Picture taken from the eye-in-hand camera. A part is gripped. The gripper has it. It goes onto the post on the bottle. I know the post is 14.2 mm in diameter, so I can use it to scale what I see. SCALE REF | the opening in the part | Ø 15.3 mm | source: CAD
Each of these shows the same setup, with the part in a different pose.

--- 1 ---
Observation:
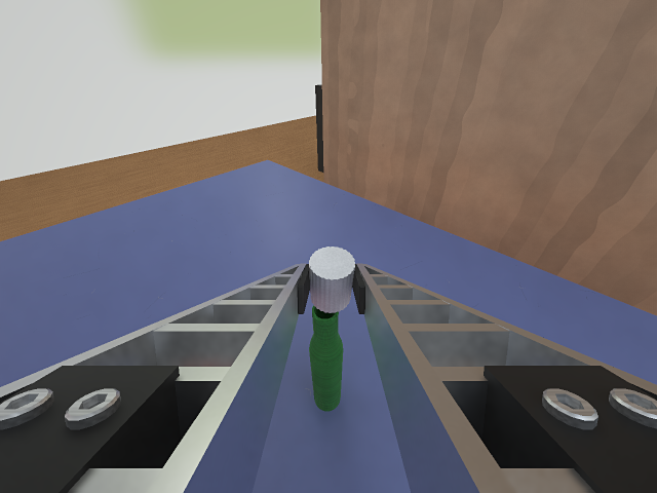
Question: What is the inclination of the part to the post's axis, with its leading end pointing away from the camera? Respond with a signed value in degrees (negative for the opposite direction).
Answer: +3.5

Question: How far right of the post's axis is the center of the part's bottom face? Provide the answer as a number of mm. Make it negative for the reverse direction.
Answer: +2.9
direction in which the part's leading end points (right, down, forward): [-0.03, 0.75, 0.66]

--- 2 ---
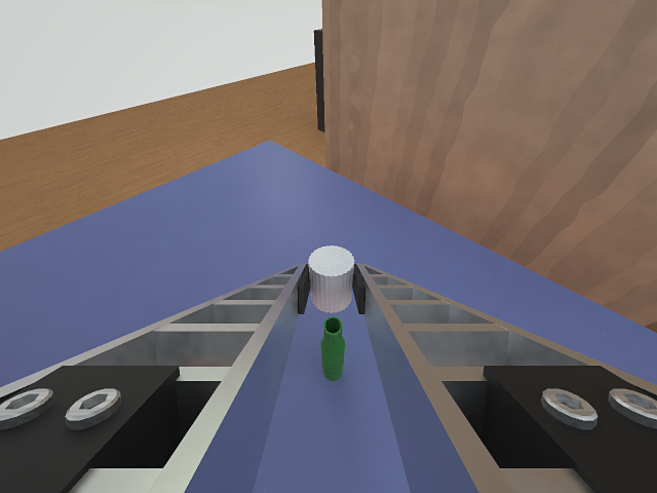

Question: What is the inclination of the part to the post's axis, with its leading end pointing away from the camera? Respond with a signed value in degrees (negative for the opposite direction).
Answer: -9.6

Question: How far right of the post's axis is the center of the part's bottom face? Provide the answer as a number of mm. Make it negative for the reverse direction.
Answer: -1.0
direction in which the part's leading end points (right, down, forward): [0.00, 0.79, 0.61]

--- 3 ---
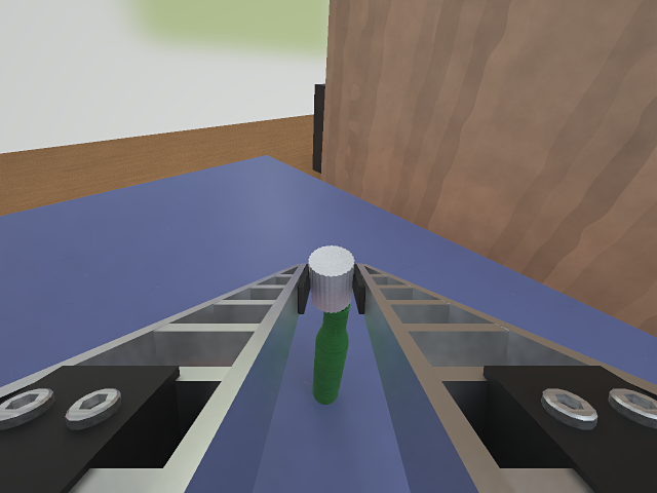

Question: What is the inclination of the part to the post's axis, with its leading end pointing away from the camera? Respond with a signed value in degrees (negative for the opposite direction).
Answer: +0.5

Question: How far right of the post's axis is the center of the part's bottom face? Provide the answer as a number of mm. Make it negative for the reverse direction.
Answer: -3.6
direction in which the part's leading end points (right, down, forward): [0.00, 0.79, 0.61]

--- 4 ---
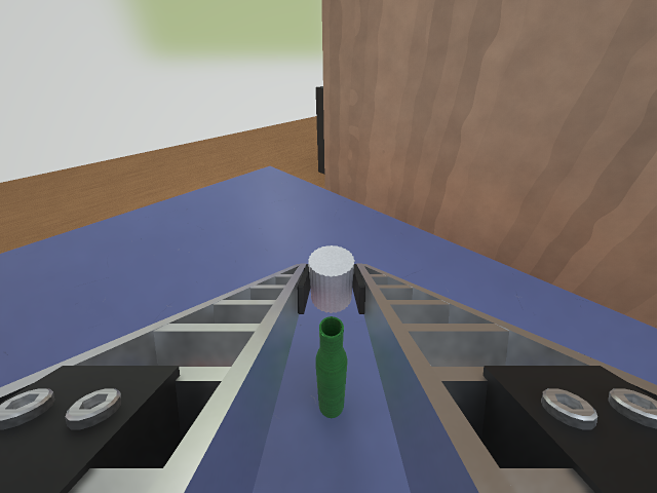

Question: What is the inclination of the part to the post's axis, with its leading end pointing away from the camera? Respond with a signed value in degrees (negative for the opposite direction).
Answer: 0.0

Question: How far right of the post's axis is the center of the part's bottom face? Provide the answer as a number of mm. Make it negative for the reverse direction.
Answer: 0.0
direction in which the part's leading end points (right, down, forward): [0.00, 0.79, 0.61]

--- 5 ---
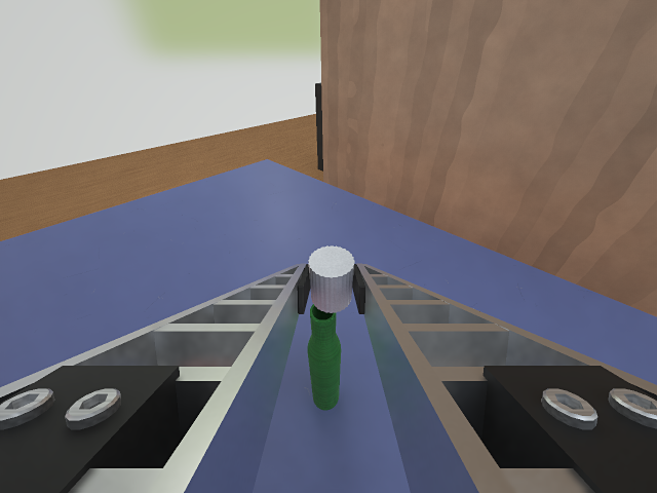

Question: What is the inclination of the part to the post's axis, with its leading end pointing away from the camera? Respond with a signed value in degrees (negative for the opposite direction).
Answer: +1.0

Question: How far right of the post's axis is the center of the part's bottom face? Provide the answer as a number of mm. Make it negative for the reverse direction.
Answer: +4.5
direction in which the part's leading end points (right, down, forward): [0.00, 0.78, 0.63]

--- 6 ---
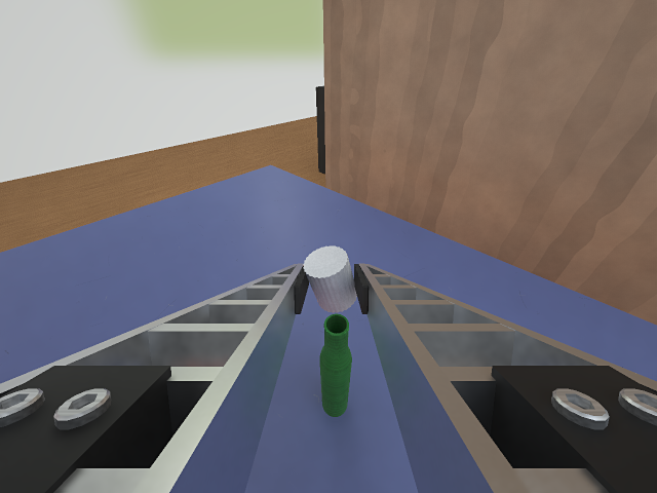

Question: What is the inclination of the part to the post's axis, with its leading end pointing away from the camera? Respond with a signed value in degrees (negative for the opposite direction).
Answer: +1.0

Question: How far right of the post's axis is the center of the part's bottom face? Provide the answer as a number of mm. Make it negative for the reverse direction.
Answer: +0.1
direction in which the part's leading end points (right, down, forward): [0.23, 0.76, 0.60]

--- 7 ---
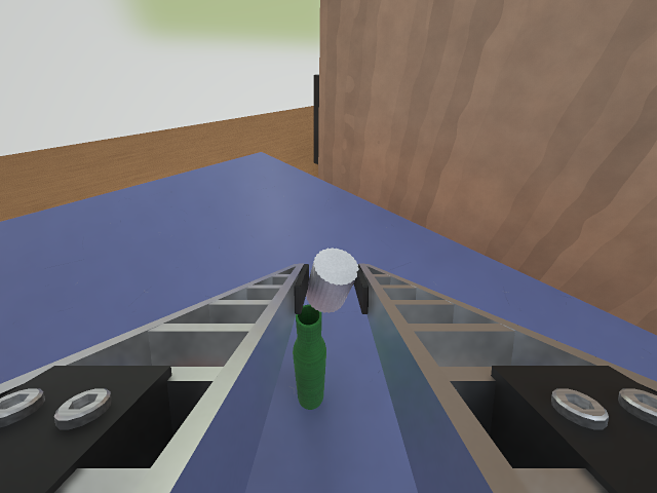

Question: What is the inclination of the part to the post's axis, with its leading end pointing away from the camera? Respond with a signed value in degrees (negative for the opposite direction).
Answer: +7.2

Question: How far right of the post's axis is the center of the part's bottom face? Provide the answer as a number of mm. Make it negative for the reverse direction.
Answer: +8.6
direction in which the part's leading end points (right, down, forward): [-0.22, 0.67, 0.71]
